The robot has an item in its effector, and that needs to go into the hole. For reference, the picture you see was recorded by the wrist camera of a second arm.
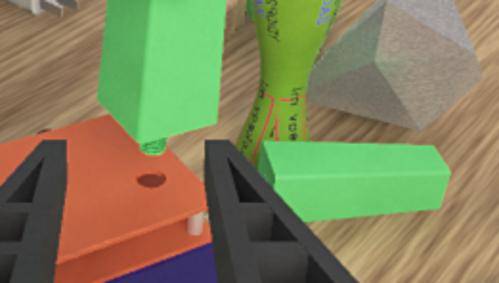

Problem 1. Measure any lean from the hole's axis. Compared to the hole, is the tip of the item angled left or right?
Left.
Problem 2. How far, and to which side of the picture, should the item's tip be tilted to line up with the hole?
2° to the right
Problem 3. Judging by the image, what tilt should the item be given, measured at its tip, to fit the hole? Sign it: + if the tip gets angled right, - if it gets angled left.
2°
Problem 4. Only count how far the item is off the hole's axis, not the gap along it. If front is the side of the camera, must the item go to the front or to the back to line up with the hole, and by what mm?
To the back, 5.0 mm.
